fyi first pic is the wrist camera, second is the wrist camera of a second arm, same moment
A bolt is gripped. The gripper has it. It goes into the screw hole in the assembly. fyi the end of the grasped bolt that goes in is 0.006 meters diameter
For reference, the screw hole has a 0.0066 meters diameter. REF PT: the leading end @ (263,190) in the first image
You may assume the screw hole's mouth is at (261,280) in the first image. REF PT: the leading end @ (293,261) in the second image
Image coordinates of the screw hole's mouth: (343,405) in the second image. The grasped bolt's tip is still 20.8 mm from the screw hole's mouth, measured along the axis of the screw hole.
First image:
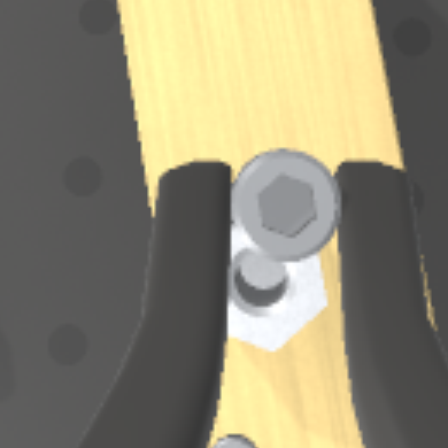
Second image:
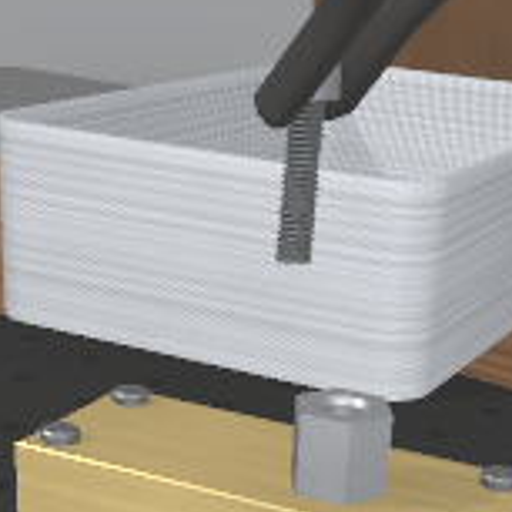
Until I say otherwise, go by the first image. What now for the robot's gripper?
Swing the bolt's back end 5 degrees left, pivoting on its leading end. Move the bolt 0.5 mm left and 11.8 mm down in the image. Then slide it straight in.
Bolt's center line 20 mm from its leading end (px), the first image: (277,199)
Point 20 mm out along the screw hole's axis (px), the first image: (258,304)
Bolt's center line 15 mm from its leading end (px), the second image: (302,163)
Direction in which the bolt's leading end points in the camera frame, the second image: [-0.10, 0.92, 0.38]
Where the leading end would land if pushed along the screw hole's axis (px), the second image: (285,386)
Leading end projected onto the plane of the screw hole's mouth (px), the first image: (265,180)
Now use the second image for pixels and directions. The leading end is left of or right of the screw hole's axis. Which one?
Left
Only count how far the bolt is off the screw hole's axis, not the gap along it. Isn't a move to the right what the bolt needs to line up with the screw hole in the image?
Yes
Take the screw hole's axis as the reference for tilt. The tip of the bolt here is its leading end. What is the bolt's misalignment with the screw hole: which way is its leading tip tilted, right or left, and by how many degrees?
Left, 2 degrees
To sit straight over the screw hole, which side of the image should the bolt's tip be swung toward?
Right
